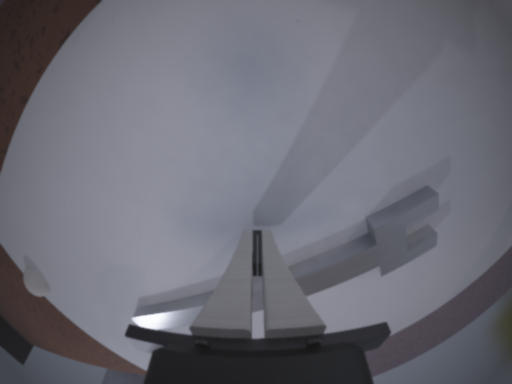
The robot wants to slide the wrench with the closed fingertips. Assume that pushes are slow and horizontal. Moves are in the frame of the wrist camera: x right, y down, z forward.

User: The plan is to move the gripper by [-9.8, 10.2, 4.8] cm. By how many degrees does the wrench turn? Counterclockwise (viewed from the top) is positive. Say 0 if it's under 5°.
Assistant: 9

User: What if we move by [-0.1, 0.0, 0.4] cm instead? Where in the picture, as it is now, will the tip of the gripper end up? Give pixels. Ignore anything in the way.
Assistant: [254, 235]

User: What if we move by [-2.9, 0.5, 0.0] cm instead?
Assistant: [206, 243]
